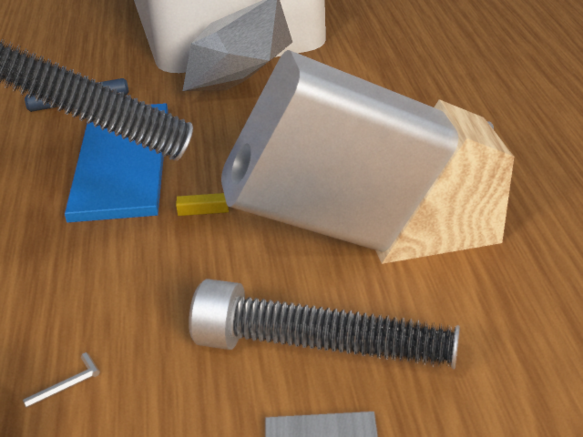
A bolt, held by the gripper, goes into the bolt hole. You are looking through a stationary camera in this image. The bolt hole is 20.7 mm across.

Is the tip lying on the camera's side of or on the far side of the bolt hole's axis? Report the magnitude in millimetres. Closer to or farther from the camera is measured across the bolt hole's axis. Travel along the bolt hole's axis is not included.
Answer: 1 mm to the camera's side
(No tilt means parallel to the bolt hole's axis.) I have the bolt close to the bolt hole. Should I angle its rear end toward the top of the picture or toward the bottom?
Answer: Bottom
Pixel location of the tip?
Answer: (183, 142)
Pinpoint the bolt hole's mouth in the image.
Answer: (241, 163)
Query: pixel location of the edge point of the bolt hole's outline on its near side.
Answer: (248, 166)
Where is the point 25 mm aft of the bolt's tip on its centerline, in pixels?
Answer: (134, 120)
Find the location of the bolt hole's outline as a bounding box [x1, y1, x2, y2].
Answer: [231, 143, 250, 184]
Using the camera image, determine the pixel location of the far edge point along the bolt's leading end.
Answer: (179, 141)
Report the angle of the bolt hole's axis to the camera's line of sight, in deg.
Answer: 70
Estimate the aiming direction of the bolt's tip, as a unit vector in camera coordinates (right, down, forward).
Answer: [0.85, 0.36, 0.39]
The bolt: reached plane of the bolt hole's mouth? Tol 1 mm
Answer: No
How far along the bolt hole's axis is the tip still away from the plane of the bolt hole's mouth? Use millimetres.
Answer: 30 mm
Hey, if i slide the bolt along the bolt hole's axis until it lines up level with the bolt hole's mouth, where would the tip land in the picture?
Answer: (242, 161)
